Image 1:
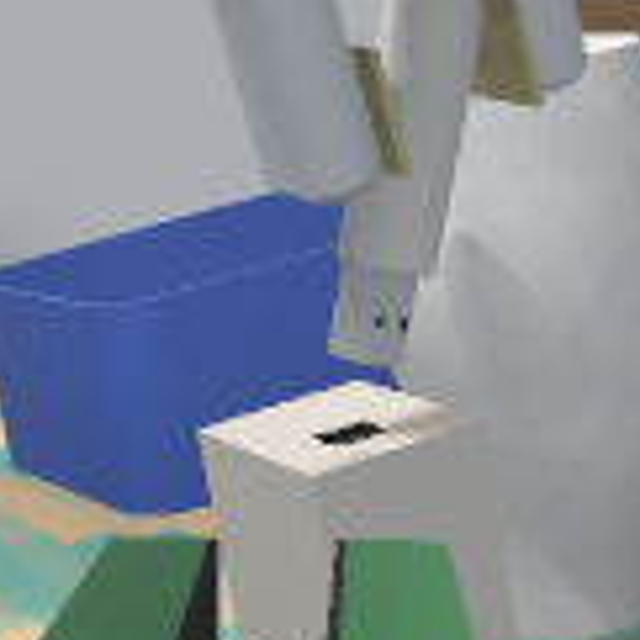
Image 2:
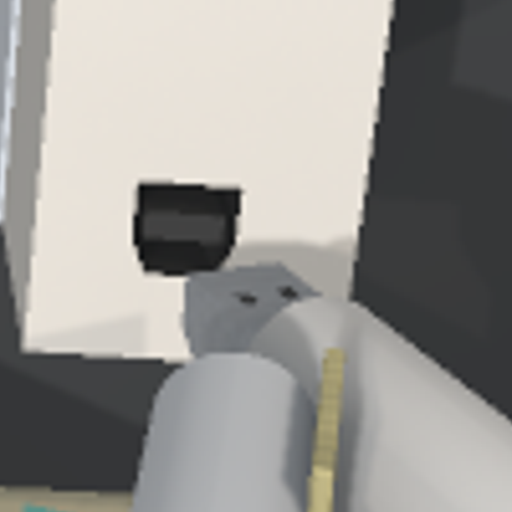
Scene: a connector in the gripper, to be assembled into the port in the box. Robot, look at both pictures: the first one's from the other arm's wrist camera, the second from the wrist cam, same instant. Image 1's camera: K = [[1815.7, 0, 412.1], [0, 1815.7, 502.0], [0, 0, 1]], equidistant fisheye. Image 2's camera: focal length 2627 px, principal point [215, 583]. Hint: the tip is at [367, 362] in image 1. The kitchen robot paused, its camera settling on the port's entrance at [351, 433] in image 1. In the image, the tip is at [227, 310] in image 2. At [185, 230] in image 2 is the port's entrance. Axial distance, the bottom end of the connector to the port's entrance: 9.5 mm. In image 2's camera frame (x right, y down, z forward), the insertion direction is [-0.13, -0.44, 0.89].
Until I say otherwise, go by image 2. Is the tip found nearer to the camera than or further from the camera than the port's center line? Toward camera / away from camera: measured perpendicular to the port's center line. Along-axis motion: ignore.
Further
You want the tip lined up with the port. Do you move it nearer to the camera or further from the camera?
Nearer
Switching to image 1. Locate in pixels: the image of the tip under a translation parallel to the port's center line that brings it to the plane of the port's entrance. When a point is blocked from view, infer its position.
[379, 432]
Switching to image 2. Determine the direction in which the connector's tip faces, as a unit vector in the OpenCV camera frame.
[-0.47, -0.47, 0.75]
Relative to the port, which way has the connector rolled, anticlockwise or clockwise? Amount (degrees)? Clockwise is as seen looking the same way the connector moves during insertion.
Anticlockwise, 3 deg
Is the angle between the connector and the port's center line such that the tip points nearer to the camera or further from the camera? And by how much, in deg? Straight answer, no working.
Nearer, 12 deg
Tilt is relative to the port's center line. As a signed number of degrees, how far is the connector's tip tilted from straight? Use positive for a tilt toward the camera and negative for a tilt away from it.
+12°
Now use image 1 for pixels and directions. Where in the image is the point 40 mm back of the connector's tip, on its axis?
[425, 51]
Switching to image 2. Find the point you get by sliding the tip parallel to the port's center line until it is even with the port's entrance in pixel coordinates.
[212, 269]
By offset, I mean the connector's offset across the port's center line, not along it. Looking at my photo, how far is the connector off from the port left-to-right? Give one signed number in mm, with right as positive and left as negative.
+1 mm
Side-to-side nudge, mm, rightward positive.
-1 mm
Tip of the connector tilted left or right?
Left
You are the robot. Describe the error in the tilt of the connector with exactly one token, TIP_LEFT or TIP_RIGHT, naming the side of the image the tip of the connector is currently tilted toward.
TIP_LEFT
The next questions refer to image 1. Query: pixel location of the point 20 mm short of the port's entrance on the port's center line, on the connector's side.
[325, 284]
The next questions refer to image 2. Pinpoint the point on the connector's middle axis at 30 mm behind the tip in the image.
[434, 486]
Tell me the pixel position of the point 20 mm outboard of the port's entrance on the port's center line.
[217, 320]
